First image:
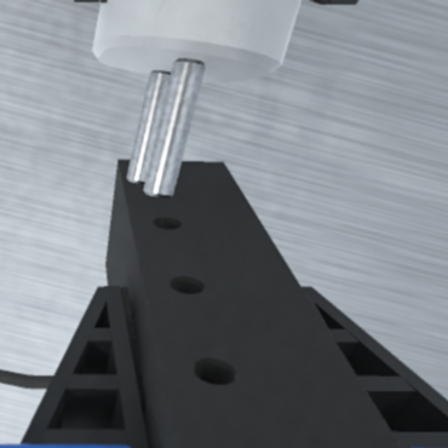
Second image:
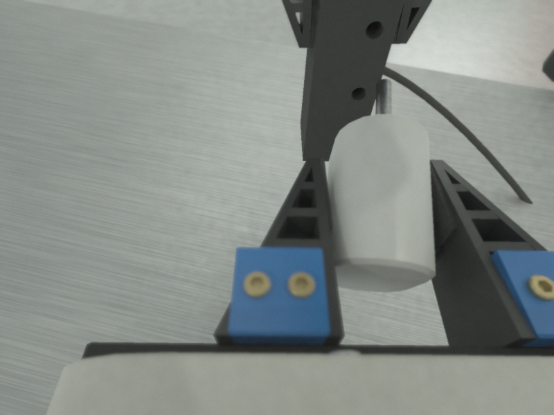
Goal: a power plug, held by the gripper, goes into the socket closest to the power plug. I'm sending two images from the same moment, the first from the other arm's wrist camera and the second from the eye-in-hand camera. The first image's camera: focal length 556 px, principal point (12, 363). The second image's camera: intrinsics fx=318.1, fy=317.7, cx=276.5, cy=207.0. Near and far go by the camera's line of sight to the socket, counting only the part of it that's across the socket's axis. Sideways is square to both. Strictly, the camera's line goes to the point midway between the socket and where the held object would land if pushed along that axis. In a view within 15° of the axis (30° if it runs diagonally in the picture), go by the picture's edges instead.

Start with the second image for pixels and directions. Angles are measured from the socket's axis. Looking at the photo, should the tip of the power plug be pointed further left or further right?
It should be pointed further left.
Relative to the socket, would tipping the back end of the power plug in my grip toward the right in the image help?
Yes
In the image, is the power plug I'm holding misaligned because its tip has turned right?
Yes
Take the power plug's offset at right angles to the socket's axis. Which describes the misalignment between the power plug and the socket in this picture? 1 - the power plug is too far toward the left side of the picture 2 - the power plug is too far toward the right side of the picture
2
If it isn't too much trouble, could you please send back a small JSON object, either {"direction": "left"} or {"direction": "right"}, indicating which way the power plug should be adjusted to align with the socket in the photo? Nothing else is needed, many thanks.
{"direction": "left"}
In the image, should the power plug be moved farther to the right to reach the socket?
No
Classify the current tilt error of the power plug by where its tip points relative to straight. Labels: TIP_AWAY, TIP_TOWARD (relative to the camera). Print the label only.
TIP_TOWARD
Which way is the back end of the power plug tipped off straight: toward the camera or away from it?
The back end is tipped away from the camera.
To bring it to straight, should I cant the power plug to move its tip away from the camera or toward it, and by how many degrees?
Tip away from the camera, 11°
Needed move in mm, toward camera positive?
-7 mm
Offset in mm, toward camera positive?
7 mm
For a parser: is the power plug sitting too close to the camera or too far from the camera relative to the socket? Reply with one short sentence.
It is too close to the camera.
